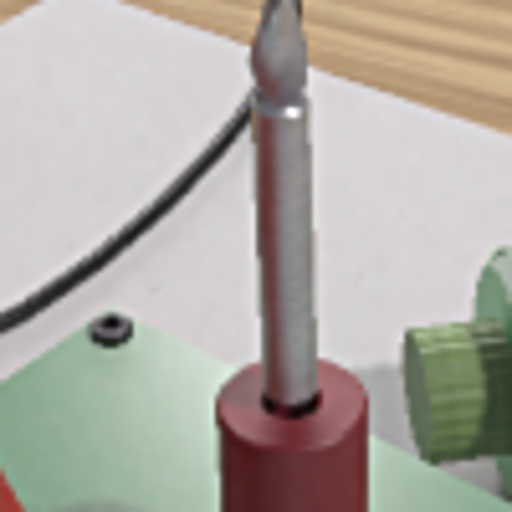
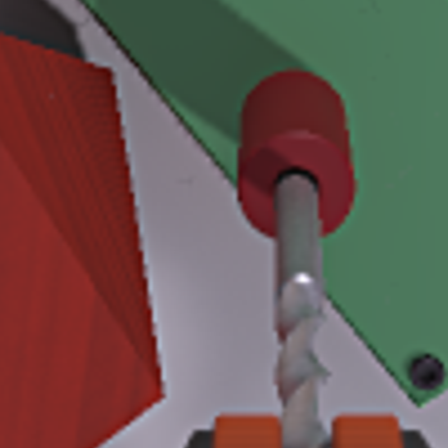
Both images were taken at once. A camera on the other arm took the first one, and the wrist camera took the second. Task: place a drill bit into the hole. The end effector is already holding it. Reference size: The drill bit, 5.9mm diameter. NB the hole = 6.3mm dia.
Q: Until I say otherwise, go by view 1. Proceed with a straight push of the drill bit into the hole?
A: Yes. It's lined up and straight, so guide it straight in.
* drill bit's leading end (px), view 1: x=290, y=390
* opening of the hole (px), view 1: x=291, y=399
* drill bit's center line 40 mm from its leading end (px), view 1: x=278, y=66
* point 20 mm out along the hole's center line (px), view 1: x=285, y=245
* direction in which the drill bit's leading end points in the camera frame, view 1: [0.03, 0.89, 0.46]
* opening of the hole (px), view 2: x=296, y=189
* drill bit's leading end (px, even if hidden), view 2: x=295, y=194
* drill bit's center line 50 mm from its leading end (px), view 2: x=302, y=350
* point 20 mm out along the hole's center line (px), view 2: x=298, y=244
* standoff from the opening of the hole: 1.3 mm
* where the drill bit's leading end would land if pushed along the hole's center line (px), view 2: x=295, y=190
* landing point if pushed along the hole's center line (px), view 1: x=291, y=400
